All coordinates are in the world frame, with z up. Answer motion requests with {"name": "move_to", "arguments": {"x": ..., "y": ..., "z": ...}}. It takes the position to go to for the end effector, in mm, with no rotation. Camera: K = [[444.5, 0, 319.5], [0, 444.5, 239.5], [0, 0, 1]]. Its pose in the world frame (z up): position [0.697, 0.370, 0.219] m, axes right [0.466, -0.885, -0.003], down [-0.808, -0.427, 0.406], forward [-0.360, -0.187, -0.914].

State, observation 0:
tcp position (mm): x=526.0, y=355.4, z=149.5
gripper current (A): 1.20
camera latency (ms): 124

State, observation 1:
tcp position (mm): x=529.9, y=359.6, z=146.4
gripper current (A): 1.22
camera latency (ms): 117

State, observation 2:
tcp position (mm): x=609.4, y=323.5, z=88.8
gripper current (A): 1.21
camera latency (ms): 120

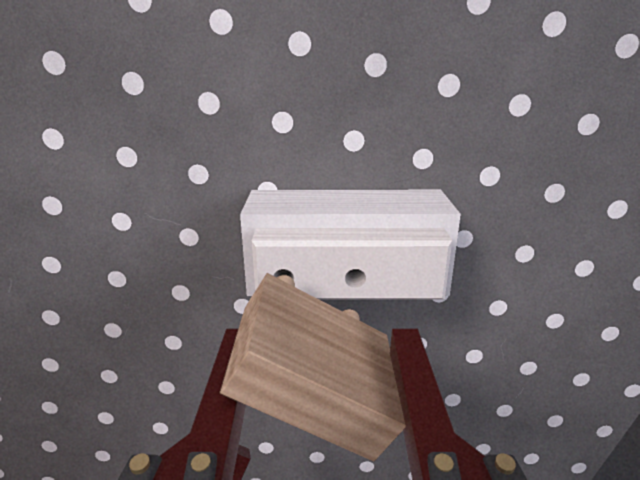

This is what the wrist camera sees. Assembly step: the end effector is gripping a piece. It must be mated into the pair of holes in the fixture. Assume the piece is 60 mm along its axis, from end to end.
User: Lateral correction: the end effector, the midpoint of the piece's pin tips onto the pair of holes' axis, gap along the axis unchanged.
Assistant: {"name": "move_to", "arguments": {"x": 613.8, "y": 324.8, "z": 88.8}}
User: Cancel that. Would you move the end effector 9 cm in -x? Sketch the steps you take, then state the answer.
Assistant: Now at x=609.4, y=323.5, z=88.8
Move by x=-90.0, y=0.0, z=0.0
x: 609.4 - 90.0 = 519.4
y: 323.5 + 0.0 = 323.5
z: 88.8 + 0.0 = 88.8
So: {"name": "move_to", "arguments": {"x": 519.4, "y": 323.5, "z": 88.8}}
